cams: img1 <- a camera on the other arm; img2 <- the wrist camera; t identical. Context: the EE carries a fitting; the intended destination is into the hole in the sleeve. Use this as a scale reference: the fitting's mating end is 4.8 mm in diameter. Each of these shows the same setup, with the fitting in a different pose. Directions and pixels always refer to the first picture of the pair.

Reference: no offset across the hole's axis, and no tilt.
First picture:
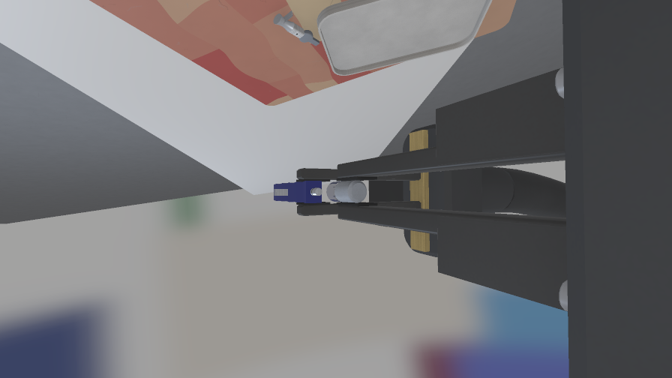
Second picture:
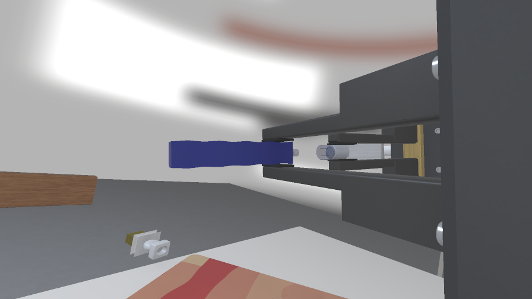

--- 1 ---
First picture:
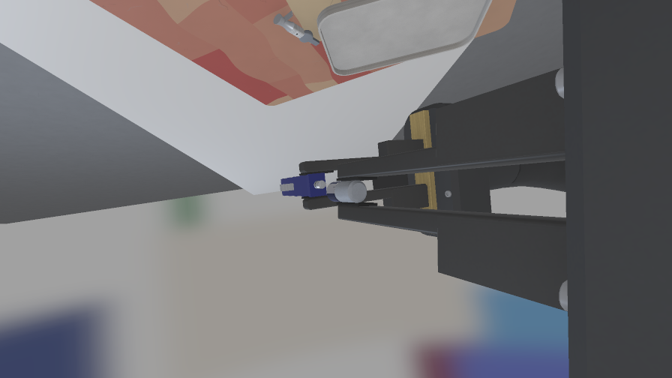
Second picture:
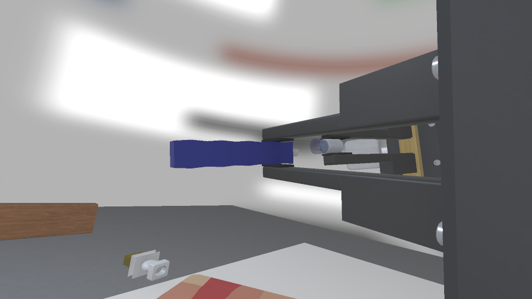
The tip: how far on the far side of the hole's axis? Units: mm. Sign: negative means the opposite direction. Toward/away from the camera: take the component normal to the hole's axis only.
0.0
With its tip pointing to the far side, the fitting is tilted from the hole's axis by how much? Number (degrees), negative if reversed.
-3.8
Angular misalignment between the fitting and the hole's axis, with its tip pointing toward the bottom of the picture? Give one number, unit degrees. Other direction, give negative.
+0.1
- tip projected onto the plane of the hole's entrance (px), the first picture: [334, 183]

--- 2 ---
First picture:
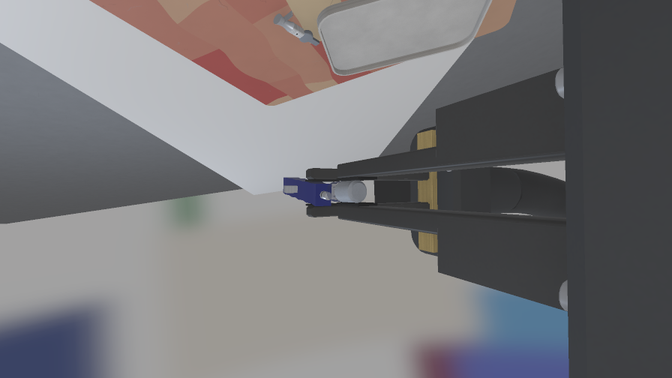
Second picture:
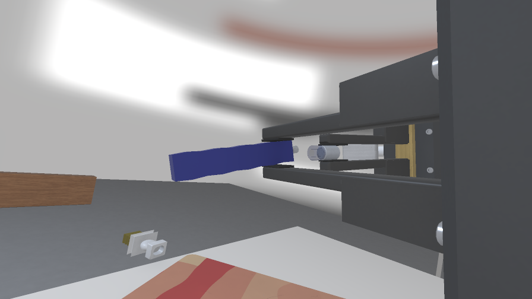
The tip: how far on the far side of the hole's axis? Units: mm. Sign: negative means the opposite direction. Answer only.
+4.4
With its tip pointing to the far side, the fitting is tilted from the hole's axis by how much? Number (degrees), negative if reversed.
-1.7
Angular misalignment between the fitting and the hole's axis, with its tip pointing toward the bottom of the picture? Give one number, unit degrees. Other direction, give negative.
+6.4
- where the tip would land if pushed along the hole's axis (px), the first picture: [342, 196]

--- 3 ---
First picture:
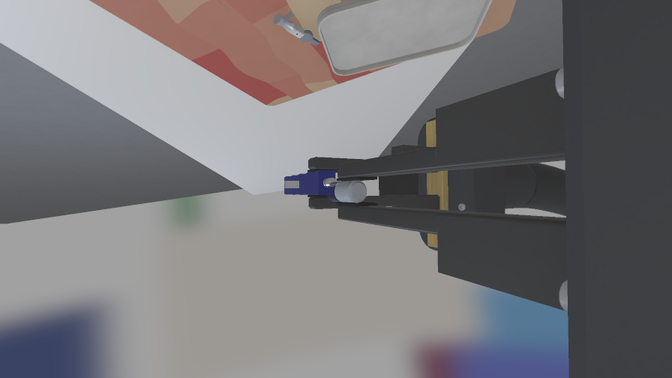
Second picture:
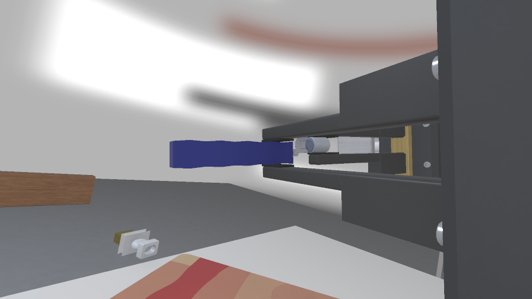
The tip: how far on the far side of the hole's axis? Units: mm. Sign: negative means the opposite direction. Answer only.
-0.1
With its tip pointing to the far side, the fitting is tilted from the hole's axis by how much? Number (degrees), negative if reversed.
-2.4
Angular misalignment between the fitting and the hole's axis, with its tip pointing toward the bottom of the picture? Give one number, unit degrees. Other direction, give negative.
-0.2
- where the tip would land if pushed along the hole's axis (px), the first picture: [334, 182]

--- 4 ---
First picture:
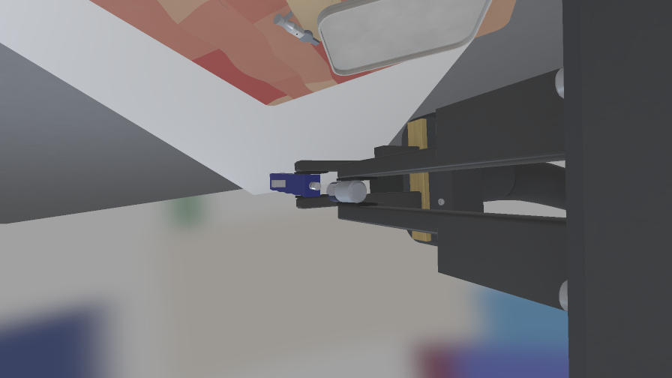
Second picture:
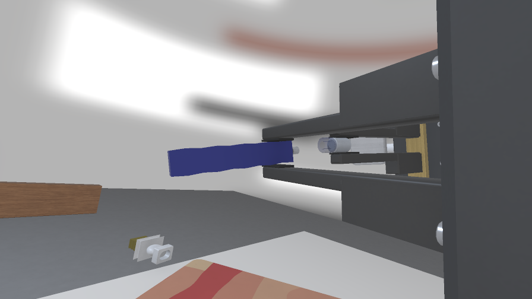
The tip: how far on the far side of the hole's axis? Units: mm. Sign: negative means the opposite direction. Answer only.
-0.2
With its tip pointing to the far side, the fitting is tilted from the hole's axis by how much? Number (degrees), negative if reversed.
+2.0
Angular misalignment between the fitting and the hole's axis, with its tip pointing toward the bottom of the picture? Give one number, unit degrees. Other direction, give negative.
+4.3
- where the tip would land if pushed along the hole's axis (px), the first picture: [334, 185]
